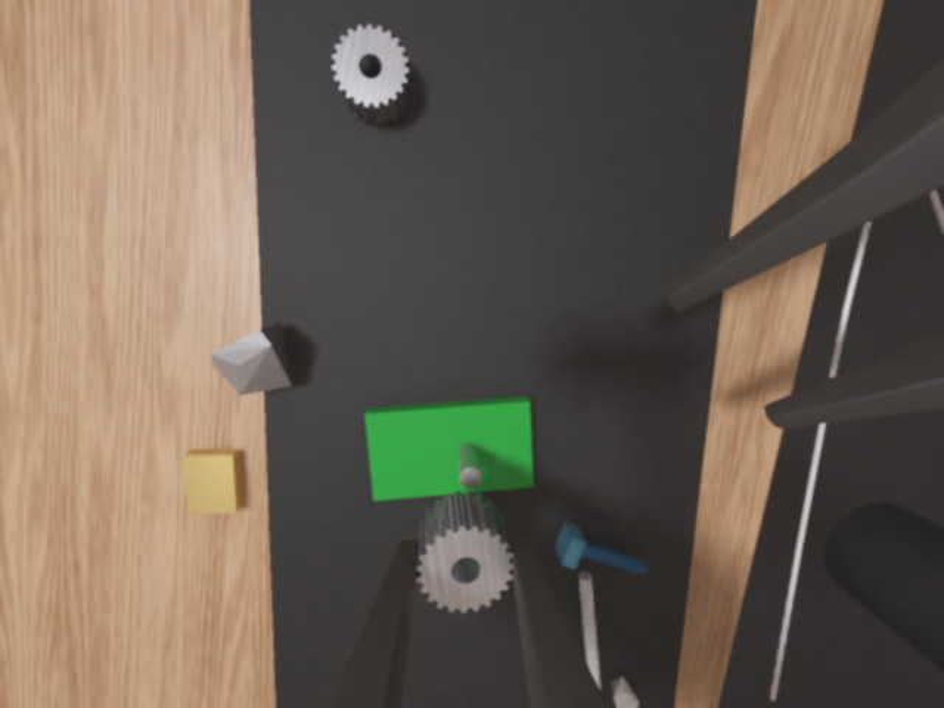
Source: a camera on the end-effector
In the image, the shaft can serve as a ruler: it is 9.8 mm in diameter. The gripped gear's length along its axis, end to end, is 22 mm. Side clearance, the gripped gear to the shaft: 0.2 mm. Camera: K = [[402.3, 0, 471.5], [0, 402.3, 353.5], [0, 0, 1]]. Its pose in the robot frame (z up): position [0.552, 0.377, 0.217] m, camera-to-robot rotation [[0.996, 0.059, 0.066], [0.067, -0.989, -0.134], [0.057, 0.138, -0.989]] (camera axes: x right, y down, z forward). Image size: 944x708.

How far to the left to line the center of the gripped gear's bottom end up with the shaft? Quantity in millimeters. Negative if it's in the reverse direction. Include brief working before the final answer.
Leading end at (461, 530), shaft at (470, 479)
Gap along the axis ≈ 24.2 mm
Pushed straight on, it lands at (459, 499)
Its miss has a component of 12.7 px to the left
Scale that way ≈ 2.23 px/mm
Offset = 12.7 / 2.23 = 5.7 mm
Answer: -5.7
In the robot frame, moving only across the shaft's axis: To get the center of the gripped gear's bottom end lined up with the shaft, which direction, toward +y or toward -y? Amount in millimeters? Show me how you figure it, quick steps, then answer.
Move to the right ≈ 5.7 mm, along [0.99, 0.15, 0.00]
Move further from the camera ≈ -9.1 mm, along [0.15, -0.99, 0.00]
y: 5.7 × 0.15 + -9.1 × -0.99 = 9.9 mm
Answer: 9.9 mm +y
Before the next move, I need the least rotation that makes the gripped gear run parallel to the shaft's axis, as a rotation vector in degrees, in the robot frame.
[-3, -3, 0]
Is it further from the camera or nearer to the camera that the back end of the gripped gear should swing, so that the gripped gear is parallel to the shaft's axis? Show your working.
If it were straight, the gripped gear would be seen about 32° from end-on
It's seen about 35° from end-on
Its back end leans 35 - 32 = 3° further from the camera, so its leading end points nearer to the camera
Answer: Nearer
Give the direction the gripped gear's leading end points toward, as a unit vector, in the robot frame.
[-0.05, 0.05, -1.00]
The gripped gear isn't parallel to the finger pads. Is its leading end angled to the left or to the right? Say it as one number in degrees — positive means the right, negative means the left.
-4
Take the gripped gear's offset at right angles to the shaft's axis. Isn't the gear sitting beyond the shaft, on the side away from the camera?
Yes
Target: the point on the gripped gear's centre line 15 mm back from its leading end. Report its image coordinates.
(464, 556)
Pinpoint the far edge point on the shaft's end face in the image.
(471, 486)
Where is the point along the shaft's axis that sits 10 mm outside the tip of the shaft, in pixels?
(471, 489)
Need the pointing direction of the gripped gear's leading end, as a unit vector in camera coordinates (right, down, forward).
[-0.10, -0.19, 0.98]
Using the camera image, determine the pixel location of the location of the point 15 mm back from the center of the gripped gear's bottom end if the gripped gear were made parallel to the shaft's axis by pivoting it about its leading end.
(462, 554)
